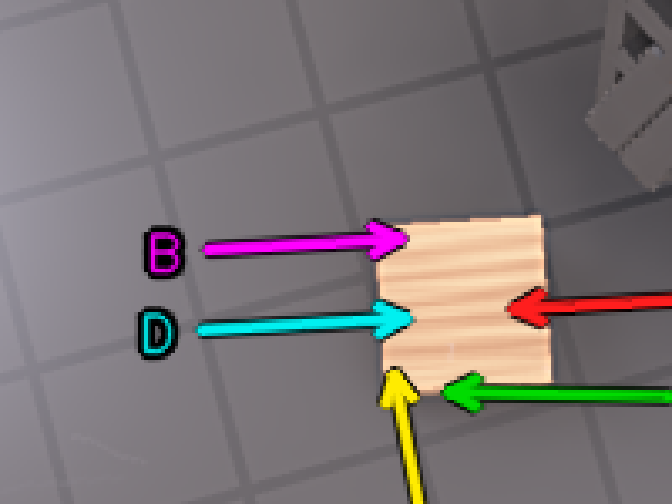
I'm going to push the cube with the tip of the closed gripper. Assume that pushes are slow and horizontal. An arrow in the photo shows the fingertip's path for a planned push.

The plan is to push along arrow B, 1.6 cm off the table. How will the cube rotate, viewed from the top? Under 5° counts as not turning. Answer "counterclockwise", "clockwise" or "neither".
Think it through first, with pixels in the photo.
The push goes from [208, 249] to [399, 238].
In the photo, it goes mostly right.
The center of mass is at [459, 312]. Projected to the push's height, it's at [461, 308].
The push's line passes above the center of mass.
Pushing right, above the center of mass, turns it clockwise.
Answer: clockwise
